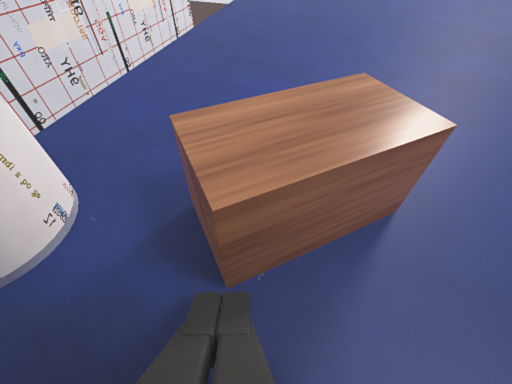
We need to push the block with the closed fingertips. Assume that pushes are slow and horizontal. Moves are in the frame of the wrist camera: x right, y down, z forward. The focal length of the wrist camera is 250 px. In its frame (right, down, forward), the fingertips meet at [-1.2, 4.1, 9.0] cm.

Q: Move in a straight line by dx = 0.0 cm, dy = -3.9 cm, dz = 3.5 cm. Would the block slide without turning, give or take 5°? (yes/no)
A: no
